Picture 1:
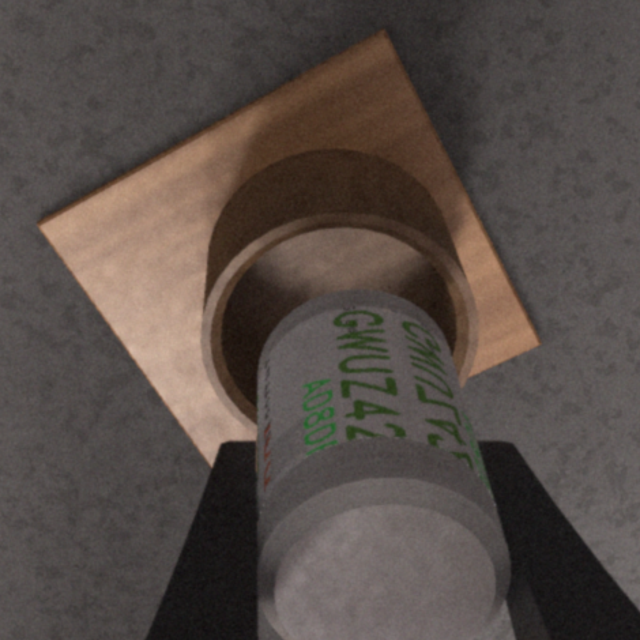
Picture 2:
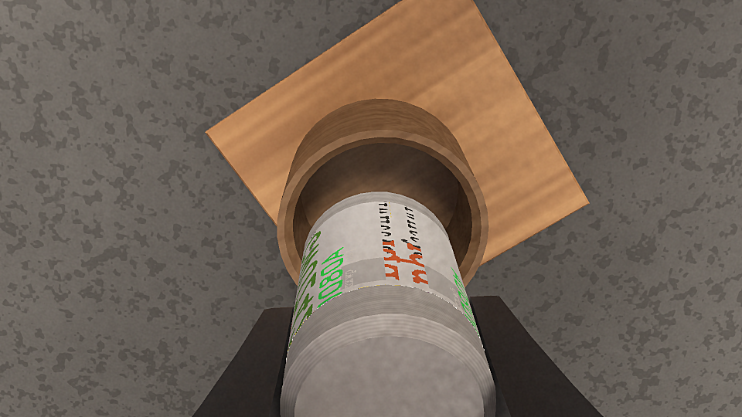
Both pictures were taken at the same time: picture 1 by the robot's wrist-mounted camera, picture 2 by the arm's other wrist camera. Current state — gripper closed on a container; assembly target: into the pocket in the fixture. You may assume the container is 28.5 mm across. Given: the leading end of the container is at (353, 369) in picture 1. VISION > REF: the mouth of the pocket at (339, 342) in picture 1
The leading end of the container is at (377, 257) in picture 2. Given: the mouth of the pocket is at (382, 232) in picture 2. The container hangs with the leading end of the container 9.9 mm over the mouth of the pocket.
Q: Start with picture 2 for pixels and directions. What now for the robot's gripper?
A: It's lined up and straight, so slide it straight in.
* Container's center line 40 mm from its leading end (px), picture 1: (377, 542)
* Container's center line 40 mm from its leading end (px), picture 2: (386, 378)
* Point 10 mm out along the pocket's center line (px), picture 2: (384, 252)
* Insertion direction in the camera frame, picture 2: [-0.02, -0.36, 0.93]
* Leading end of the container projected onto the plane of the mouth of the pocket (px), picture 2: (376, 236)
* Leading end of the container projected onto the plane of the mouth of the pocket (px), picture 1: (348, 336)
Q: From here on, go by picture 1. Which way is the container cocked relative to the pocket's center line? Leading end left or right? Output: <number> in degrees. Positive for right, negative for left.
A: 0
